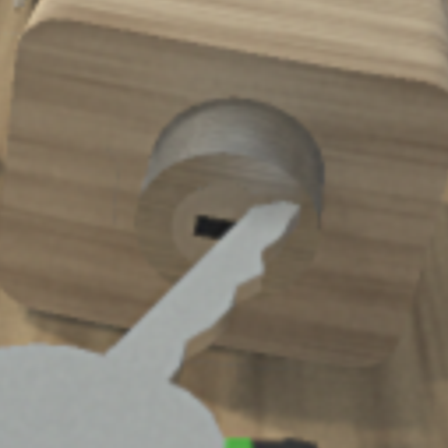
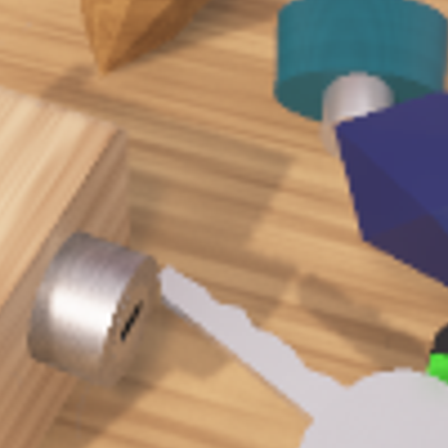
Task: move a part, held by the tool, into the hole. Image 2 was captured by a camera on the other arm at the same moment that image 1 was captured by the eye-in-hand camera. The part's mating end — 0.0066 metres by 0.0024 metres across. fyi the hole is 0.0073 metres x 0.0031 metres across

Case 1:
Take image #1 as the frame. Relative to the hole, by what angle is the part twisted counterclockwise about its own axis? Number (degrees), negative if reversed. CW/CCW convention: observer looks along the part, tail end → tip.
6

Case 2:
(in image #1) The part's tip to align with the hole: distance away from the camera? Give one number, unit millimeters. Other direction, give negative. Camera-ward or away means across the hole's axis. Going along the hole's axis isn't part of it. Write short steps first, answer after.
Image #1: tip at (291, 212), hole at (226, 230)
Image #2: tip at (164, 273), hole at (130, 322)
Let g be the gap along the axis, d the offset away from image #1's camera, and s the offset to the right in image #1
s ≈ 6.8 mm
In image #1 it looks -3.0 mm out along the axis: 0.59 g + 0.81 d - 0.03 s = -3.0
In image #2 it looks 2.3 mm out along the axis: 0.97 g + 0.22 d + 0.13 s = 2.3
Solving: g = 2.7 mm, d = -5.4 mm
=> 5.4

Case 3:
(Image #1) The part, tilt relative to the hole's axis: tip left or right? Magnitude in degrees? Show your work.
Tip at (291, 212)
30 mm back along its center line: (153, 359)
If it were straight, that would be at (270, 397)
The difference has a component of 121.6 px left
At about 10.99 px/mm, that's 121.6 / 10.99 = 11.1 mm
Its tail end leans asin(11.1 / 30) = 22° that way, so its tip points right
=> right, 22°

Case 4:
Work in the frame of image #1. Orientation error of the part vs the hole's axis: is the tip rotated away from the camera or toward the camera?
away

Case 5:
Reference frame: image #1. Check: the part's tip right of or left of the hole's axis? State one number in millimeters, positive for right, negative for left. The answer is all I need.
6.8

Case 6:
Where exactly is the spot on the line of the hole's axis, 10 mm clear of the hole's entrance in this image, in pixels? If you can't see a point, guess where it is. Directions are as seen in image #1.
(217, 283)

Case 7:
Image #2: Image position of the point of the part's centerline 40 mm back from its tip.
(365, 435)

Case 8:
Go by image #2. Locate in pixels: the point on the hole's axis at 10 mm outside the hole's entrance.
(190, 344)

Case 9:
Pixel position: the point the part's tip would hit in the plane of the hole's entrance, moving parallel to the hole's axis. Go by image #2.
(147, 268)

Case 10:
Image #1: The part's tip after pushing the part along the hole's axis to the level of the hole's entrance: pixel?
(292, 198)
